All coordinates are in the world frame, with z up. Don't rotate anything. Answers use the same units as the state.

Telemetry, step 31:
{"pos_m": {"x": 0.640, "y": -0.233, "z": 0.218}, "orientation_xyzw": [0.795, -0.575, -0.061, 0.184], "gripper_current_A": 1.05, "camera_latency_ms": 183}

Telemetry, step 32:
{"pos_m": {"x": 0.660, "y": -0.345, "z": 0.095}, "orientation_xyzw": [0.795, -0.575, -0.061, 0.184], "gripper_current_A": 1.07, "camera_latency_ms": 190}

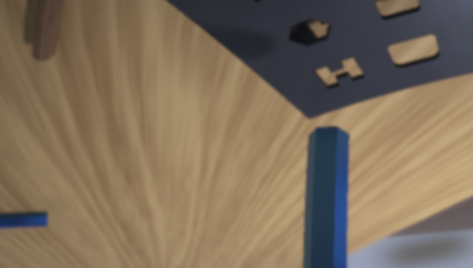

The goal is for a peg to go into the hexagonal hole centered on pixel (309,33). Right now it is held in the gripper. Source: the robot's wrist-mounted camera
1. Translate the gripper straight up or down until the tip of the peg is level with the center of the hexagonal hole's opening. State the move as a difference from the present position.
{"x": 0.000, "y": 0.000, "z": -0.023}

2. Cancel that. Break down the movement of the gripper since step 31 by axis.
{"x": 0.020, "y": -0.112, "z": -0.123}
